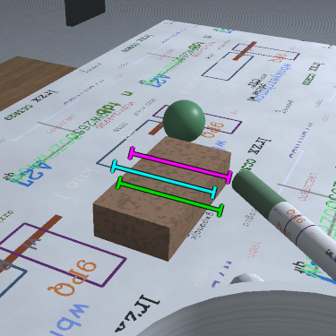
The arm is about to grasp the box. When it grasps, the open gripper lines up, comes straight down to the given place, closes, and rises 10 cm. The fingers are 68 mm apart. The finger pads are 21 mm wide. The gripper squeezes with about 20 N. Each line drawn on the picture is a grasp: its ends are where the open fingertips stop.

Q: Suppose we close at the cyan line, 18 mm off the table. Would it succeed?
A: Yes
